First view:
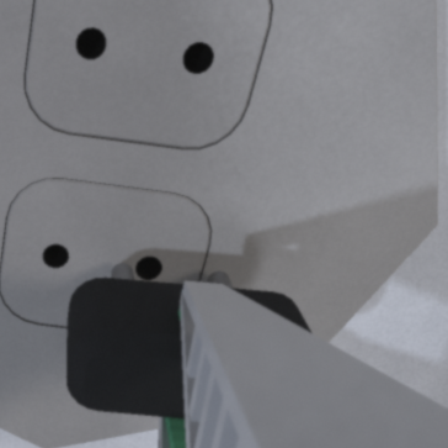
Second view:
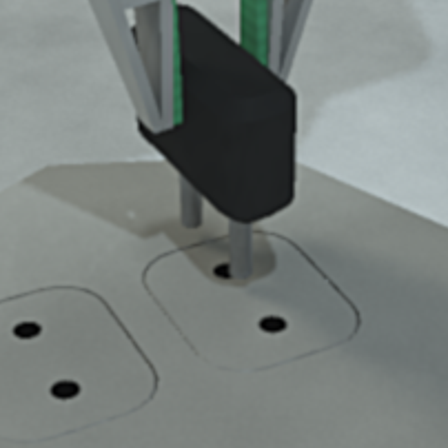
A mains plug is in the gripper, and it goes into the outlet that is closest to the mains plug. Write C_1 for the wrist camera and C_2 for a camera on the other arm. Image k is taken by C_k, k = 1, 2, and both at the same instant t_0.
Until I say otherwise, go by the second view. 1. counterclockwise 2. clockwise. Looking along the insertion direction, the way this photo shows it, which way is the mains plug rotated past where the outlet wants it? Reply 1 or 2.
1

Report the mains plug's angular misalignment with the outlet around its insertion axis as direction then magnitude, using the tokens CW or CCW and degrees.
CCW 4

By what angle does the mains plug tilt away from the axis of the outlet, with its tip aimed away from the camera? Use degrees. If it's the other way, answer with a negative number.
3

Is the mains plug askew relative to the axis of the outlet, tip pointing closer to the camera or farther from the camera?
Farther

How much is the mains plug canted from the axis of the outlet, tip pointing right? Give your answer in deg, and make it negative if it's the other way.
1

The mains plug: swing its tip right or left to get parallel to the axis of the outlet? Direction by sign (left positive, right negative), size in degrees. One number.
1

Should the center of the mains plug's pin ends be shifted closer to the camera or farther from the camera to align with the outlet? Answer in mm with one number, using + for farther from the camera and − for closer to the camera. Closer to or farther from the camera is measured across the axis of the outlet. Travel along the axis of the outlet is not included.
-11.7

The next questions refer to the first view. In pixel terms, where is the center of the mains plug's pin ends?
(169, 276)

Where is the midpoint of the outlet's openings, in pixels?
(102, 262)

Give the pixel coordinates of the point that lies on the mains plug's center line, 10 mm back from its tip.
(175, 297)

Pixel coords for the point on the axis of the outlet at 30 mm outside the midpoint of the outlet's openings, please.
(111, 339)

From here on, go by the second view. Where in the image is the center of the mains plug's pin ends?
(216, 248)

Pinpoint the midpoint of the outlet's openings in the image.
(249, 296)

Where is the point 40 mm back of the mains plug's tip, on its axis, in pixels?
(210, 58)

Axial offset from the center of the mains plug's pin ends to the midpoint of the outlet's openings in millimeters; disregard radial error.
2.9 mm

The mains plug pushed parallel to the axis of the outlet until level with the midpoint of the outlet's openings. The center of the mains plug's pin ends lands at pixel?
(216, 261)

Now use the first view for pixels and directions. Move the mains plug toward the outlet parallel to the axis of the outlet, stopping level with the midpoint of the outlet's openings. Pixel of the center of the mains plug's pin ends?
(167, 269)

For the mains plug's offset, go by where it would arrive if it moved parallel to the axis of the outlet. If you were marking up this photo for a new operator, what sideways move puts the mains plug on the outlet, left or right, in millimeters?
Left, 12.5 mm

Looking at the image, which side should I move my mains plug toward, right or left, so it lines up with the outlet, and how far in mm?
Left, 12.5 mm
